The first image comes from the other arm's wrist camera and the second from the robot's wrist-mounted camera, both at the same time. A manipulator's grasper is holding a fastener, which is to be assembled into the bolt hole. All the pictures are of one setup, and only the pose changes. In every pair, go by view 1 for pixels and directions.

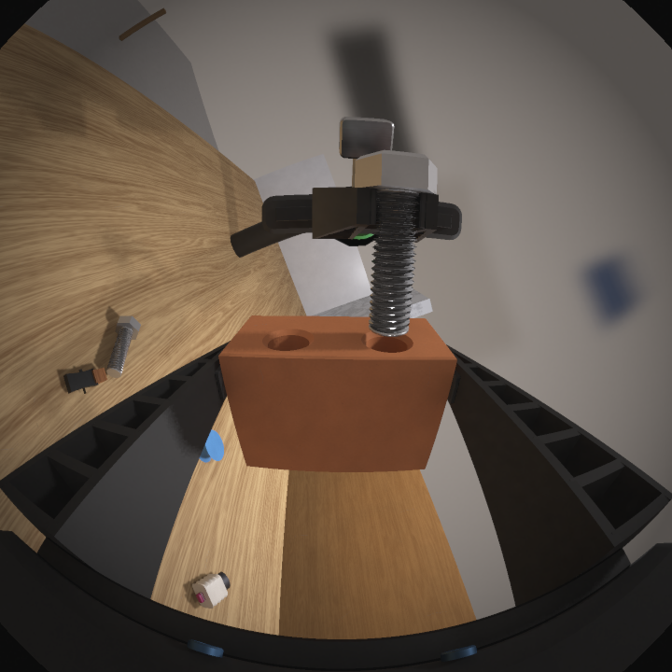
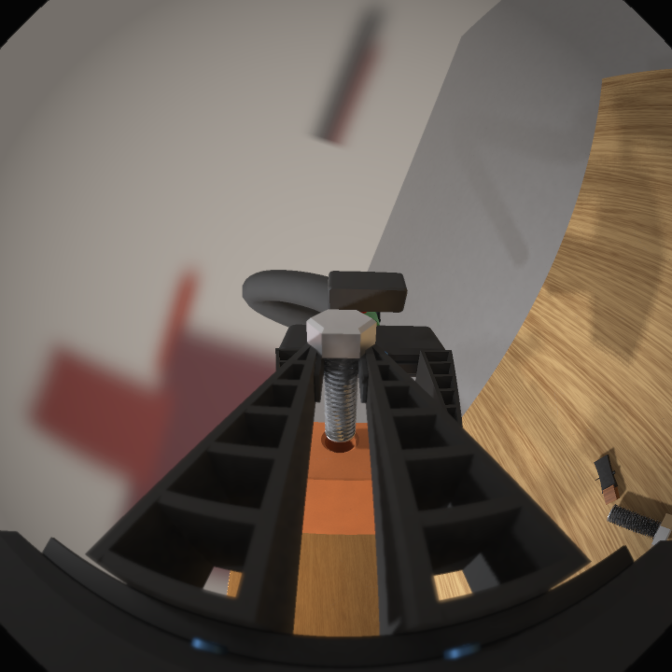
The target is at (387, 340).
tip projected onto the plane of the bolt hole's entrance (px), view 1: (387, 340)
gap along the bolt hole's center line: 4.8 mm

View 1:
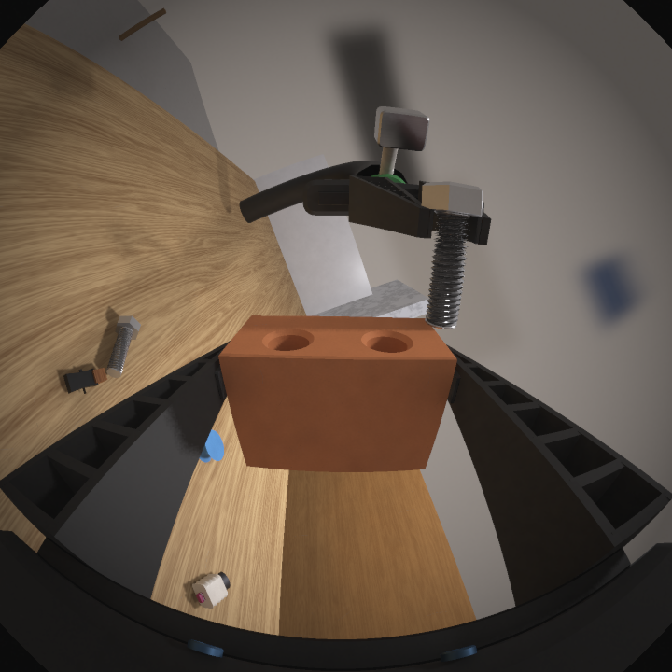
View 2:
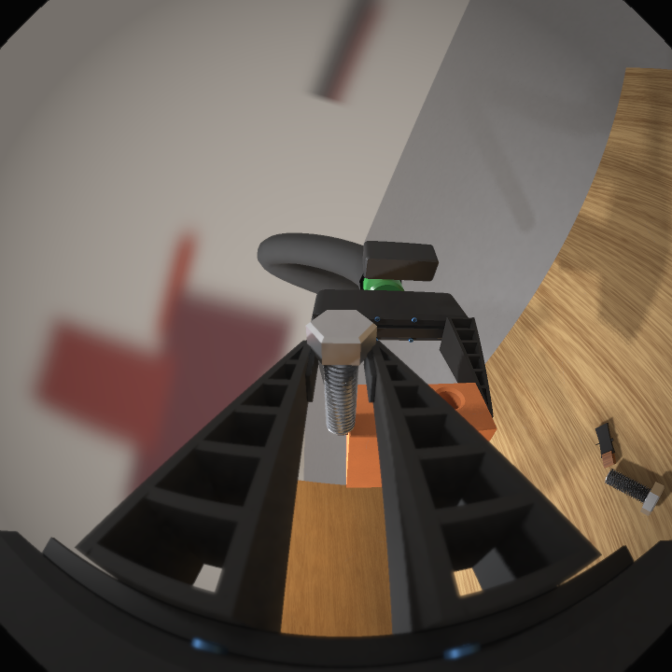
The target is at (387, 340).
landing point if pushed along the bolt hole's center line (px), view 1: (440, 324)
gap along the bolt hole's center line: 0.4 mm

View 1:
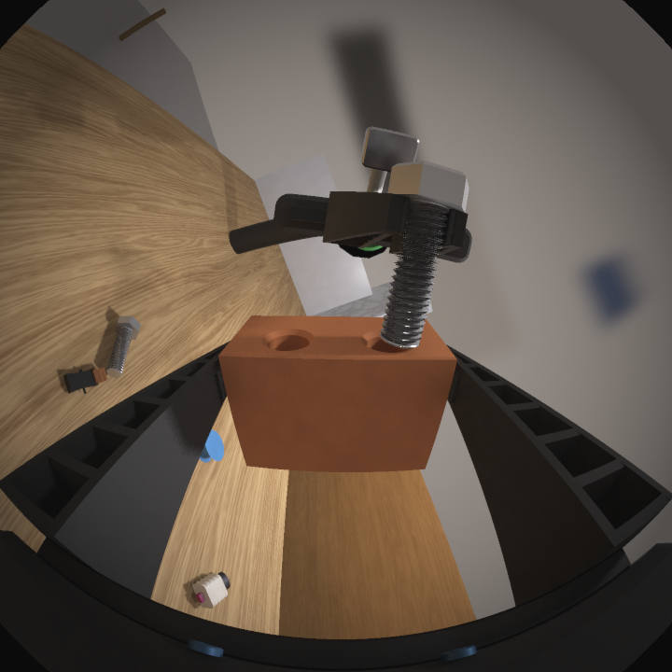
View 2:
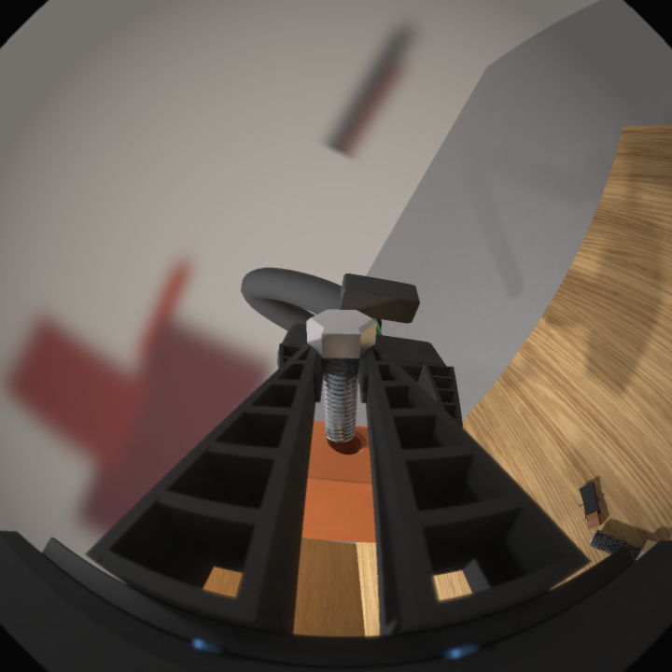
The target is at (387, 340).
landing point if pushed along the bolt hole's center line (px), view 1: (398, 344)
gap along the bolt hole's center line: 1.8 mm

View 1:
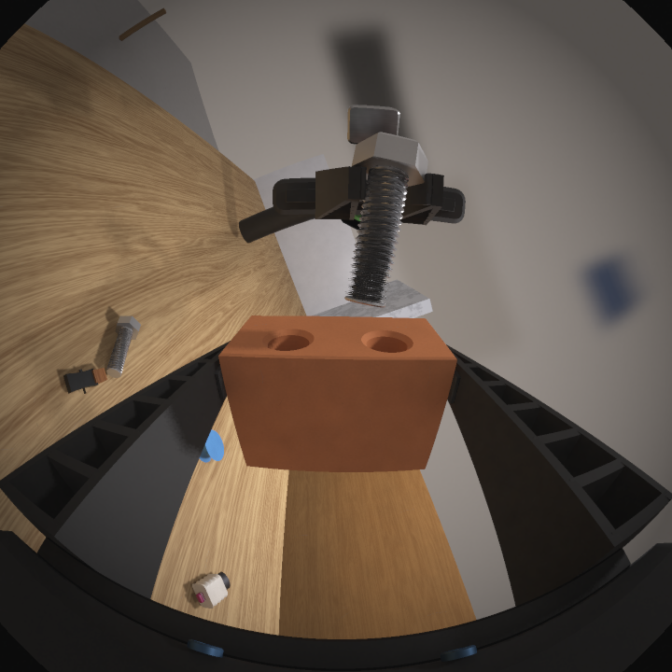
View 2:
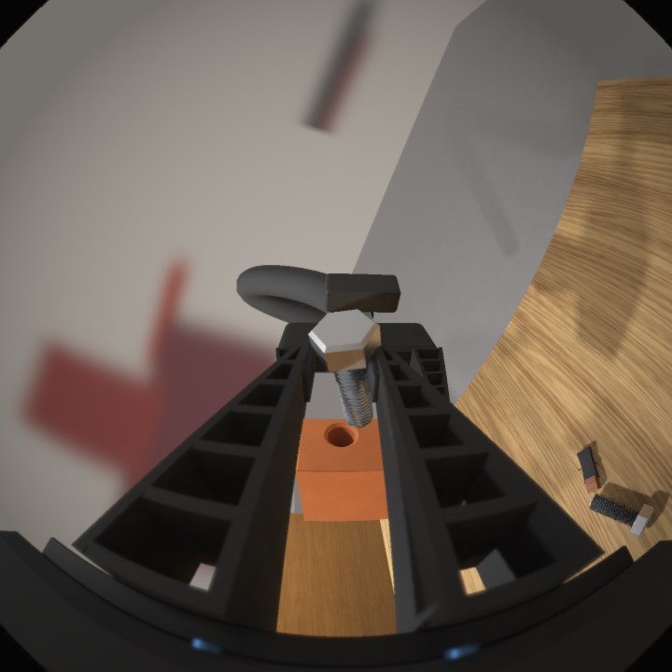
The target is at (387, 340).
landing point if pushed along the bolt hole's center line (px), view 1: (362, 339)
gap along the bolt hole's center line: 14.8 mm
